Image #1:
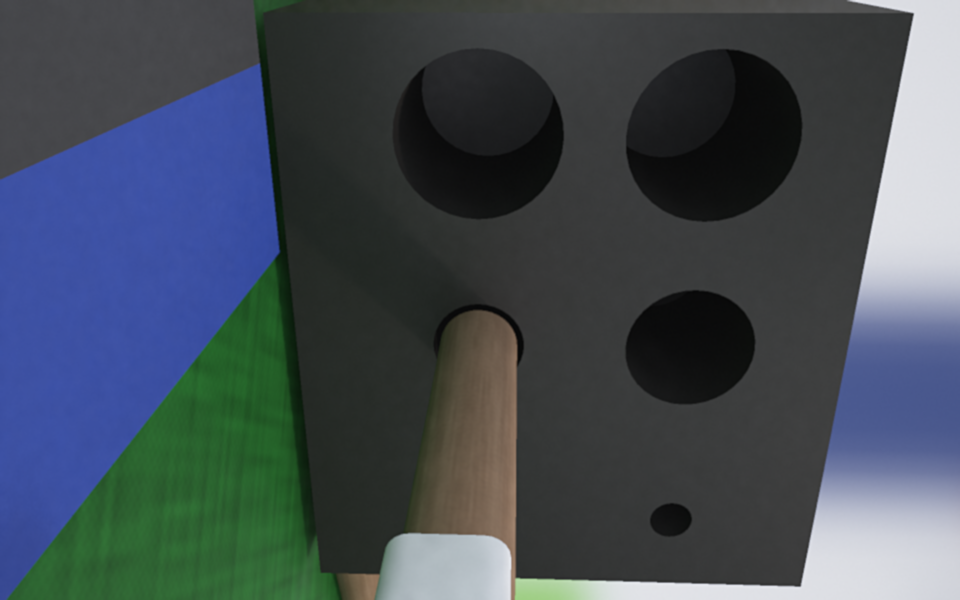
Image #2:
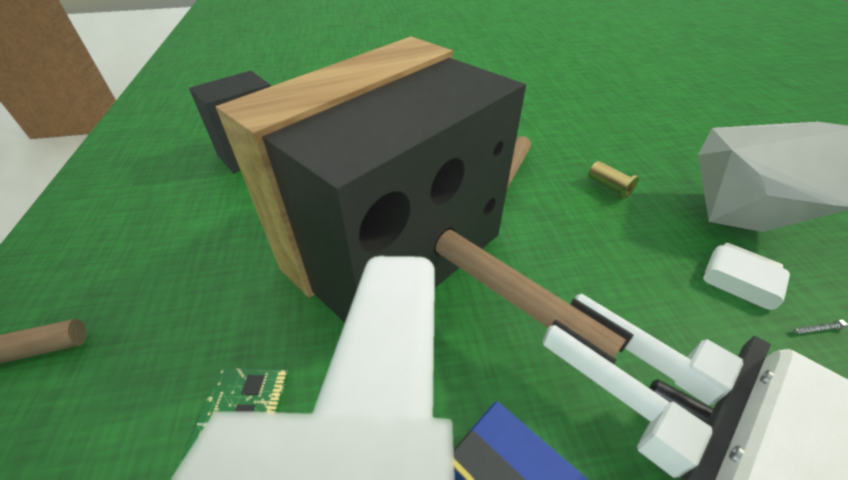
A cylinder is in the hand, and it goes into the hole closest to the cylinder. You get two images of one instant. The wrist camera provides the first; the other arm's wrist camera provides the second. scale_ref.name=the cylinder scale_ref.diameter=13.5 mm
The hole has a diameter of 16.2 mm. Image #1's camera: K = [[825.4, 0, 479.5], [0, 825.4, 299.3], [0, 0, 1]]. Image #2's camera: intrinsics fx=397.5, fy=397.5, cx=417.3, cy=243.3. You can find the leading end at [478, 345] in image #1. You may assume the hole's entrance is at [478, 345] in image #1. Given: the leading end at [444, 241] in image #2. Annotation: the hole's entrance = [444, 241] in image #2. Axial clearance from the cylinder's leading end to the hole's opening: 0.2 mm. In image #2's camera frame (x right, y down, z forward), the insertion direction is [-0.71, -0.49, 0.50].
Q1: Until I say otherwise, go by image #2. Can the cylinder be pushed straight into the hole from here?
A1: Yes. It's lined up and straight, so push it straight in.
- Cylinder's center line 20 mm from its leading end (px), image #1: [472, 403]
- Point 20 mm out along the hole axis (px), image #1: [472, 403]
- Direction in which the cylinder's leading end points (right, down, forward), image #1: [0.04, -0.40, 0.91]
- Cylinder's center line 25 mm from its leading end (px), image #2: [483, 267]
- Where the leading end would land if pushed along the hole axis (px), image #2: [444, 241]
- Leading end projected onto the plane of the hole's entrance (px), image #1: [478, 344]
